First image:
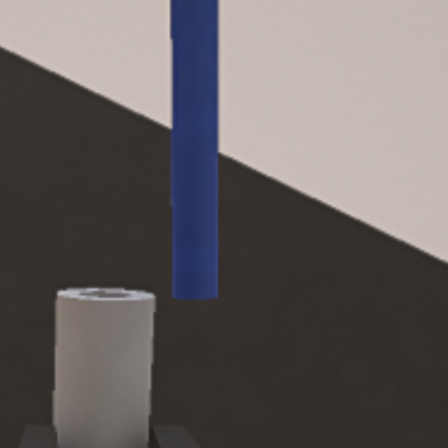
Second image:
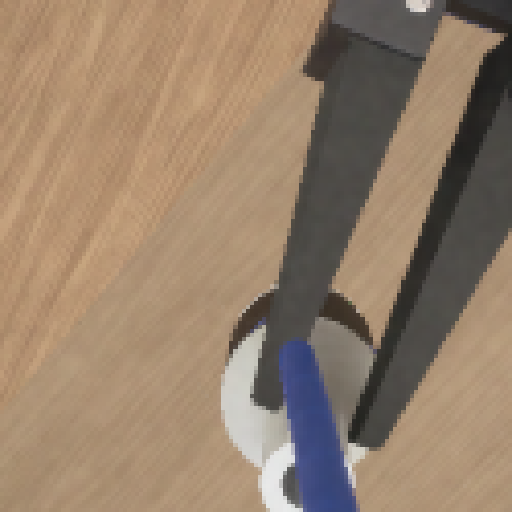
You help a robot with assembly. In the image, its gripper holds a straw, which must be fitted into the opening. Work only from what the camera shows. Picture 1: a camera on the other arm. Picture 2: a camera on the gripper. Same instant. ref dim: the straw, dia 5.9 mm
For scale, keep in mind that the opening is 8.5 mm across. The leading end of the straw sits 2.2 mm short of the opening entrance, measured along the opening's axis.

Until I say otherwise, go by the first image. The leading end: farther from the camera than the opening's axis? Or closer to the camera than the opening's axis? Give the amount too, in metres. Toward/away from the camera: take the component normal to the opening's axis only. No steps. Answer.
0.017 m closer

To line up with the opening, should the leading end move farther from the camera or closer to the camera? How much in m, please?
0.017 m farther

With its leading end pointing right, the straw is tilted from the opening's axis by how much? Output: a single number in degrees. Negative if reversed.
3.2

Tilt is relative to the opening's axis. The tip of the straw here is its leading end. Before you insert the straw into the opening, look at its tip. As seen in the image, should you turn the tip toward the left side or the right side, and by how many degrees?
The left side, 3.2 degrees

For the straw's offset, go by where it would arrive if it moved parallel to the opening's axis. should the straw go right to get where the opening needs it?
no

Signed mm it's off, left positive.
-13 mm
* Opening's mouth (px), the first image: (105, 294)
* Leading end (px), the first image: (195, 296)
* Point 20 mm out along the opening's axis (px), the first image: (110, 164)
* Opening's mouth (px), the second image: (307, 484)
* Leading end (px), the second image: (296, 358)
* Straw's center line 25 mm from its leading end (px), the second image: (306, 401)
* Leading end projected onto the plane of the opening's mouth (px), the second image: (296, 355)
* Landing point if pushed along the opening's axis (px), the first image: (194, 312)

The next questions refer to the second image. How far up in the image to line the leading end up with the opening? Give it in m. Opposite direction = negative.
-0.021

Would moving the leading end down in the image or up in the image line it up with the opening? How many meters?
0.021 m down

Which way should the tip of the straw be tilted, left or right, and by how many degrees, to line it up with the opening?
Right, 2.7 degrees
